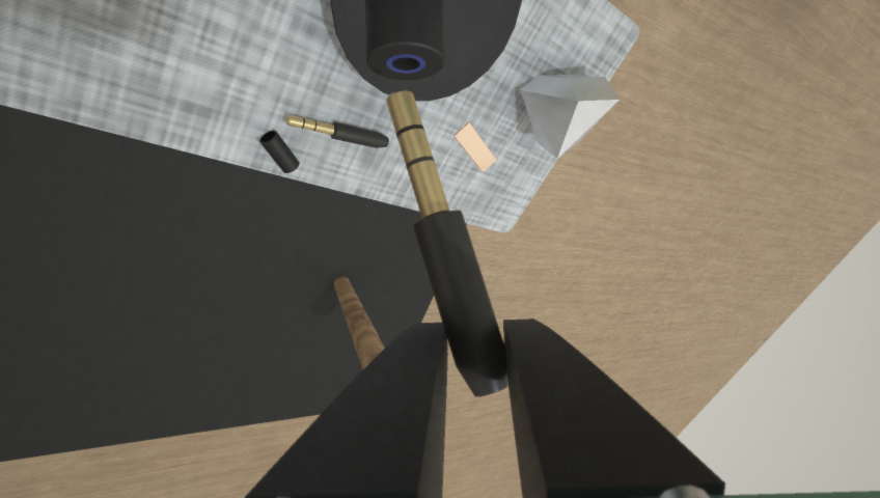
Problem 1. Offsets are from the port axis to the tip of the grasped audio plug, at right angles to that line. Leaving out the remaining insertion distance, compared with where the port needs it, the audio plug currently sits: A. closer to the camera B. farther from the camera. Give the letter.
A
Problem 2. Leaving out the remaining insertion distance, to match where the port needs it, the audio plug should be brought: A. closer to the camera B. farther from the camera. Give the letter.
B
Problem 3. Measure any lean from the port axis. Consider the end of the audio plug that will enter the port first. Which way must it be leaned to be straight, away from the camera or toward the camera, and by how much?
Toward the camera, 3°
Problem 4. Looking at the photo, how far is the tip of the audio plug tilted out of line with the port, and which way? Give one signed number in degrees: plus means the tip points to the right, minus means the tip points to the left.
-15°
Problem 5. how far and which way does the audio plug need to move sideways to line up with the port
2 mm right
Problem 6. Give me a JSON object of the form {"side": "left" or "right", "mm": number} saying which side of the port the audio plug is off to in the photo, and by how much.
{"side": "left", "mm": 2}
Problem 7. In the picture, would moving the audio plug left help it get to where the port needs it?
No
